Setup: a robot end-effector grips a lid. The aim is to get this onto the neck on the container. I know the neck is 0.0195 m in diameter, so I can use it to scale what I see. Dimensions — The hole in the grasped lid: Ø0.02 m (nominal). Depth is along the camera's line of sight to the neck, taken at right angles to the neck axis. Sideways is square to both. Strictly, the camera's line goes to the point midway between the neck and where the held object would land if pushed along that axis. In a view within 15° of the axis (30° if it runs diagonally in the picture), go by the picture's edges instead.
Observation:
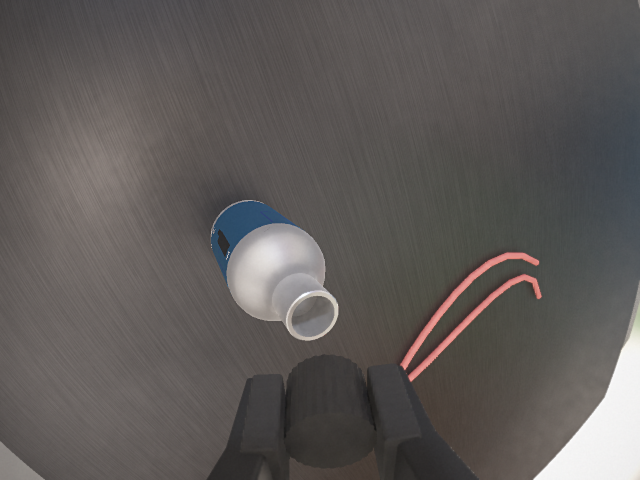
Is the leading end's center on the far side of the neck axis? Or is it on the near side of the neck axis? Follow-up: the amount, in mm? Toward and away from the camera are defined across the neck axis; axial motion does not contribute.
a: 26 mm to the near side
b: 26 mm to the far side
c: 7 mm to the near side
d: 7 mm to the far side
d
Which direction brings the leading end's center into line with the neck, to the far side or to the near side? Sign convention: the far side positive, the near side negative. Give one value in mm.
-7
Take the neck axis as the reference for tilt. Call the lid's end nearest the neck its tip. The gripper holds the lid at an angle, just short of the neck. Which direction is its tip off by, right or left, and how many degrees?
Right, 19 degrees
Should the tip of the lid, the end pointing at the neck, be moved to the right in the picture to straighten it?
No
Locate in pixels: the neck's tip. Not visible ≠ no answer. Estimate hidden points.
(313, 316)
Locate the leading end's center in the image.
(325, 384)
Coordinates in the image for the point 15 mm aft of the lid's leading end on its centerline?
(328, 420)
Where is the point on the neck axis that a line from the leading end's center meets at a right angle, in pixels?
(342, 350)
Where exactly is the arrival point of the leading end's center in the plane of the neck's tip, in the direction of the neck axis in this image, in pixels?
(300, 348)
